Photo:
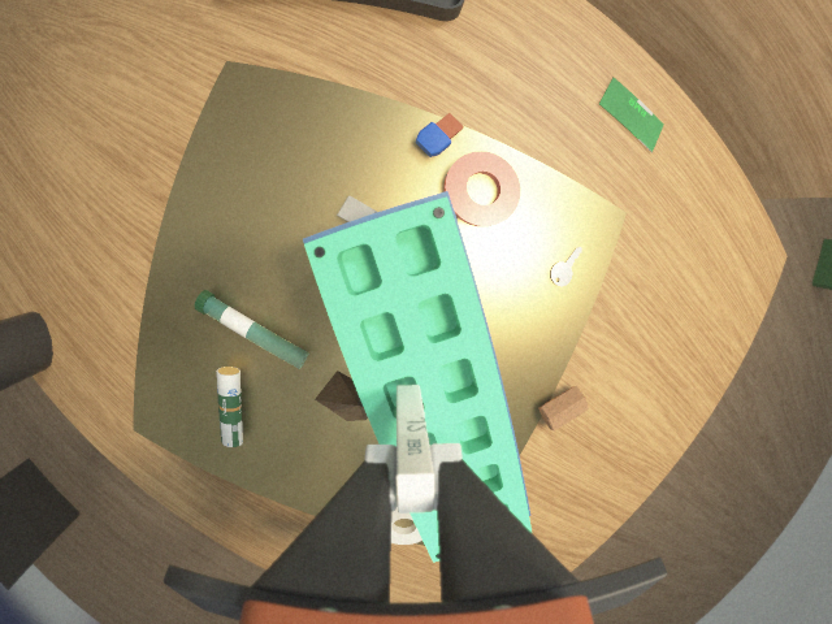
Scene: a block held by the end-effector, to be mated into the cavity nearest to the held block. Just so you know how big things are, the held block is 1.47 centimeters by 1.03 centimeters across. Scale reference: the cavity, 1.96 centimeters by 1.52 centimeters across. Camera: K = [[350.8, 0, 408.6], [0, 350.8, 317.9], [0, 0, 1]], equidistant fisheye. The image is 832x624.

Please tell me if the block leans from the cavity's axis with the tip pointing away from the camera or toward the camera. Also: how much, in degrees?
0°
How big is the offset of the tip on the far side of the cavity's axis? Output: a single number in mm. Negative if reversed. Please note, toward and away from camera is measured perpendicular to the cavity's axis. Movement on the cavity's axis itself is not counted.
0
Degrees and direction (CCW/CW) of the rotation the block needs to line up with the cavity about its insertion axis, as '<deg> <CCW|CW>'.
17 CCW
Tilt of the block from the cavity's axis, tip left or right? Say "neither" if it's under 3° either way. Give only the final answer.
neither
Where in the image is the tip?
(408, 400)
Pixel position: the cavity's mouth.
(404, 398)
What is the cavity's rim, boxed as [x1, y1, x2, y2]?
[381, 374, 426, 421]
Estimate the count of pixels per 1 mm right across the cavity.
2.2
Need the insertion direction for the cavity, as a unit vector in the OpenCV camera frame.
[-0.03, -0.19, 0.98]
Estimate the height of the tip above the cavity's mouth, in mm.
2
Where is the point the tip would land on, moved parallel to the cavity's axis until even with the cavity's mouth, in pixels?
(408, 398)
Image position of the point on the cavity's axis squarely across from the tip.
(404, 399)
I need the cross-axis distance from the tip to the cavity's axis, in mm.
2
